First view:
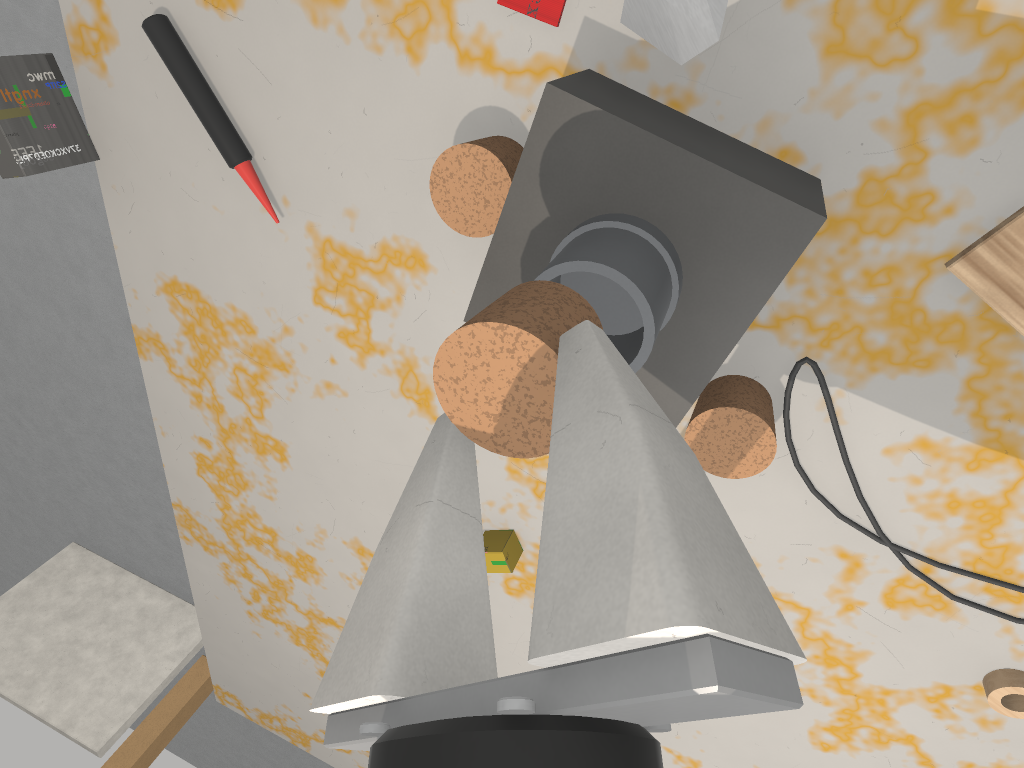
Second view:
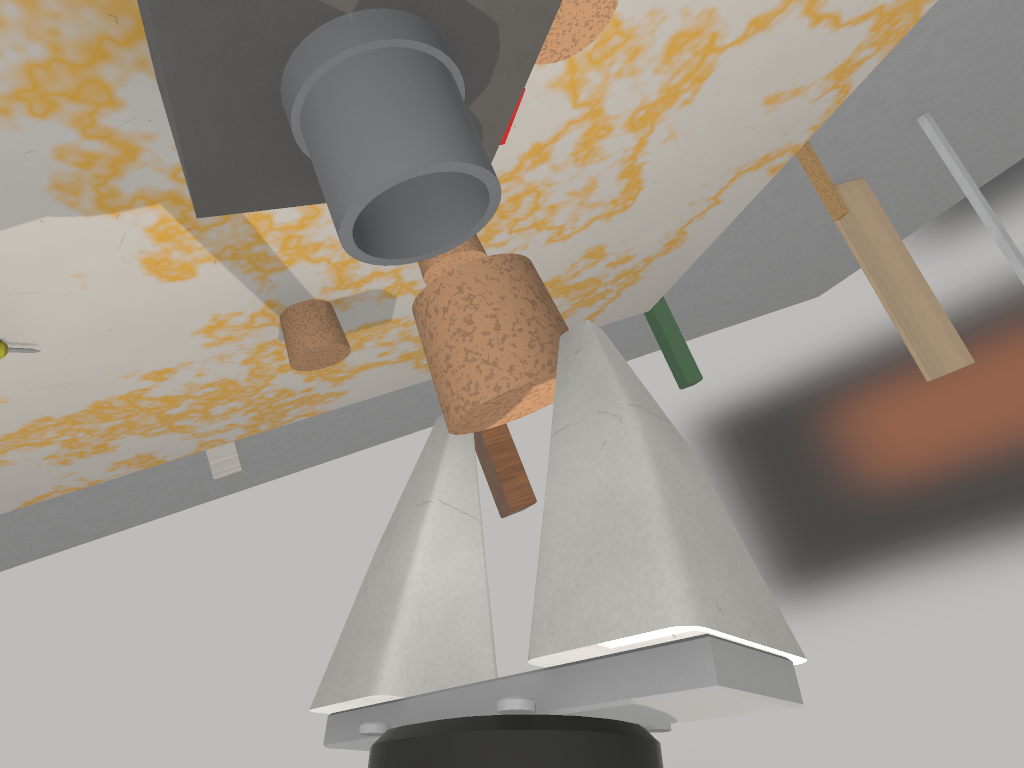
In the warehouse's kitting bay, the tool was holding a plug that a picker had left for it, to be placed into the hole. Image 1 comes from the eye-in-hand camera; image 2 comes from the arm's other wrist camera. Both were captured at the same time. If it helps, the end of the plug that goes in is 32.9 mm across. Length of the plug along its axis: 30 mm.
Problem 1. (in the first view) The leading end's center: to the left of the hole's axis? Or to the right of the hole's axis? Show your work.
Leading end at [547, 336], hole at [585, 327]
Gap along the axis ≈ 18.7 mm
Pushed straight in, it lands at [568, 307]
Its miss has a component of 18.2 px to the left
Scale that way ≈ 3.43 px/mm
Offset = 18.2 / 3.43 = 5.3 mm
Answer: left
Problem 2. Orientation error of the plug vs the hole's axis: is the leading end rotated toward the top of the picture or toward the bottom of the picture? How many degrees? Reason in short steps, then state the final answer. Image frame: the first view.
Leading end at [547, 336]
20 mm back along its center line: [518, 373]
If it were straight, that would be at [519, 373]
The difference has a component of 0.1 px toward the top of the picture
At about 3.67 px/mm, that's 0.1 / 3.67 = 0.0 mm
Its rear end leans asin(0.0 / 20) = 0° that way
Answer: 0°
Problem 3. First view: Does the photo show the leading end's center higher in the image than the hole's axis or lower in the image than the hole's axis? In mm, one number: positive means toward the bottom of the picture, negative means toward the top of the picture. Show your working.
Leading end at [547, 336], hole at [585, 327]
Gap along the axis ≈ 18.7 mm
Pushed straight in, it lands at [568, 307]
Its miss has a component of 17.0 px toward the top of the picture
Scale that way ≈ 3.18 px/mm
Offset = 17.0 / 3.18 = 5.3 mm
Answer: -5.3
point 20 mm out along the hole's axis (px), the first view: [564, 360]
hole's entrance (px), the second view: [422, 219]
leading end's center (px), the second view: [473, 290]
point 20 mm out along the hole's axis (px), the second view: [452, 293]
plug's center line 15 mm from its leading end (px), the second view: [496, 346]
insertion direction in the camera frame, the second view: [-0.36, -0.90, 0.23]
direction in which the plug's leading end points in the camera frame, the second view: [-0.37, -0.90, 0.23]
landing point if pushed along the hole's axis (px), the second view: [446, 223]
